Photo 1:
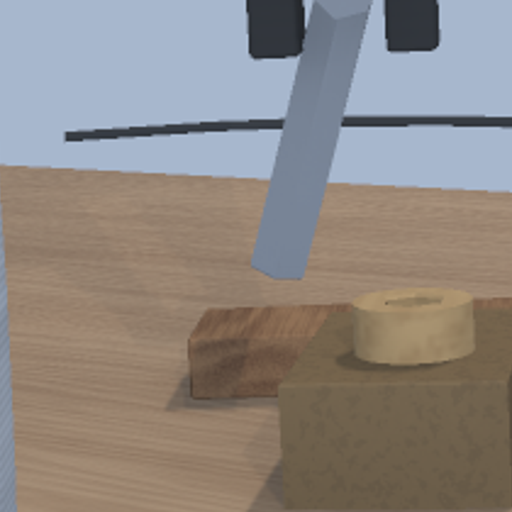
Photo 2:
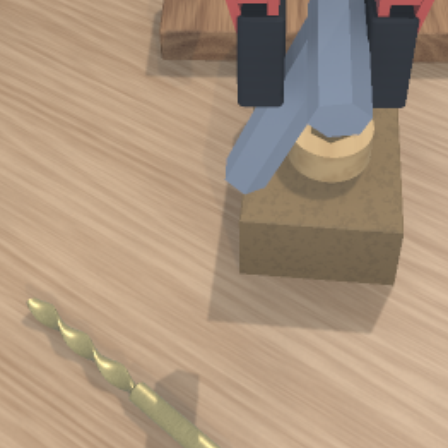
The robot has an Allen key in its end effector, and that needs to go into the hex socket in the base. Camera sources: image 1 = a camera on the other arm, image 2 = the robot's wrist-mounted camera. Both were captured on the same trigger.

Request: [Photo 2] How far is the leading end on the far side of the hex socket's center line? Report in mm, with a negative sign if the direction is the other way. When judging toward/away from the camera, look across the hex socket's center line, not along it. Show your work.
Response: Photo 2: leading end at (244, 174), hex socket at (331, 124)
Photo 1: leading end at (277, 269), hex socket at (412, 299)
Let g be the gap along the axis, d the offset away from photo 2's camera, and s the offset to the right in photo 2
s ≈ -16.9 mm
In photo 2 it looks -10.8 mm out along the axis: 0.69 g + 0.72 d + 0.05 s = -10.8
In photo 1 it looks 5.3 mm out along the axis: 0.98 g + 0.2 d - 0.02 s = 5.3
Solving: g = 9.8 mm, d = -23.2 mm
=> -23.2

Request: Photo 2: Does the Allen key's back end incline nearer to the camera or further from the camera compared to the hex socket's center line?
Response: Nearer

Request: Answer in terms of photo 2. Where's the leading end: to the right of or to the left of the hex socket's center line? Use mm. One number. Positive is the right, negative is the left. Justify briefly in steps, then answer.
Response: Leading end at (244, 174), hex socket at (331, 124)
Gap along the axis ≈ 9.8 mm
Pushed straight in, it lands at (245, 206)
Its miss has a component of 81.8 px to the left
Scale that way ≈ 4.85 px/mm
Offset = 81.8 / 4.85 = 16.9 mm
=> -16.9

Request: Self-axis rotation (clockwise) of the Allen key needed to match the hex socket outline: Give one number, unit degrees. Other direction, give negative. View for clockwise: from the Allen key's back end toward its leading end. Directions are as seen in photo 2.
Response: 4

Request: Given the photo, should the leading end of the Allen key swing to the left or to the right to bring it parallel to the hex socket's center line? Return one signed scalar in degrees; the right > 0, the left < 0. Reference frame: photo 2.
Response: 18

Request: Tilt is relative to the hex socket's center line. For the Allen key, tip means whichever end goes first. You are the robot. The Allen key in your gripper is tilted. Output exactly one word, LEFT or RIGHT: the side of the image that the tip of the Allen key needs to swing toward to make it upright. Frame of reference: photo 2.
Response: RIGHT
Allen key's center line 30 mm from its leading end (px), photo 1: (324, 76)
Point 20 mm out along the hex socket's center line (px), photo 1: (405, 171)
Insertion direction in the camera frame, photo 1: [0.06, 0.99, 0.13]
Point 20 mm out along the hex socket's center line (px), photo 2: (337, 55)
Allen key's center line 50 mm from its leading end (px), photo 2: (343, 15)
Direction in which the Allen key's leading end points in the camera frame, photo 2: [-0.30, 0.57, 0.76]
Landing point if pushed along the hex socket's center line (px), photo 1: (281, 335)
